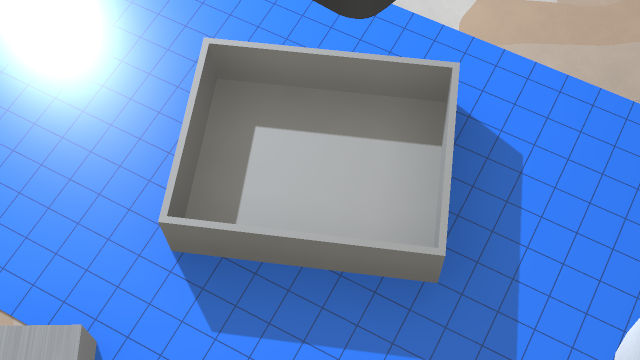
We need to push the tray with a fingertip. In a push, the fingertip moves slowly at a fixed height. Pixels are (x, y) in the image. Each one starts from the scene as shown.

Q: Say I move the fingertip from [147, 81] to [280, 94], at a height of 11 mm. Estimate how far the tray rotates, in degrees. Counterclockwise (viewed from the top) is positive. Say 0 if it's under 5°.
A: -21

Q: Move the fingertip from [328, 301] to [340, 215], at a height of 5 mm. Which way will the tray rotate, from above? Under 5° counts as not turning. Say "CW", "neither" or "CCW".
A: CCW

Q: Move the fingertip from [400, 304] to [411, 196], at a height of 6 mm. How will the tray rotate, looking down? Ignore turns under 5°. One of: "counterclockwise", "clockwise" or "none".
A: counterclockwise

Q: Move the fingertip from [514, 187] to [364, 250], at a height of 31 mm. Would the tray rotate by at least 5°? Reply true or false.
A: true

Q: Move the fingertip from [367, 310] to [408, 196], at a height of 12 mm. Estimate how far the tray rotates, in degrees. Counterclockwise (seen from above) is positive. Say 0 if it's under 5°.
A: 28

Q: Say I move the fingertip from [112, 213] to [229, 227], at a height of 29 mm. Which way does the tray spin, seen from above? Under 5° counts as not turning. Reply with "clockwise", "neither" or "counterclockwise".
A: counterclockwise

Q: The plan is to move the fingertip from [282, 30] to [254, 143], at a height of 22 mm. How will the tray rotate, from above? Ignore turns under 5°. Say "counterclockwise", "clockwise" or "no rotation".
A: counterclockwise

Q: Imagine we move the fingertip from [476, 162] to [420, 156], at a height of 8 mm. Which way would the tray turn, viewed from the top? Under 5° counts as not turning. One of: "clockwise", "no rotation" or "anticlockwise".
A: no rotation

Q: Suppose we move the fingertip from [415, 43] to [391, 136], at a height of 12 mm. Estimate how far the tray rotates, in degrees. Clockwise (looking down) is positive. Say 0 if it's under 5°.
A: 19

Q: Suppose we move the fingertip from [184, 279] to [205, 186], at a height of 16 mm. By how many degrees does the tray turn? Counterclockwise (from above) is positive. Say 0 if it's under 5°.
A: -21

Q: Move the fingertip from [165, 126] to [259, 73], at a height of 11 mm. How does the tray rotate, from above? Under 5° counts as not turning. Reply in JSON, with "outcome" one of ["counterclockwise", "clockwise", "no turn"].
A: {"outcome": "clockwise"}

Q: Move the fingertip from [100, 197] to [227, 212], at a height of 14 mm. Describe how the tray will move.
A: It slides, and turns counterclockwise by about 10° (seen from above).
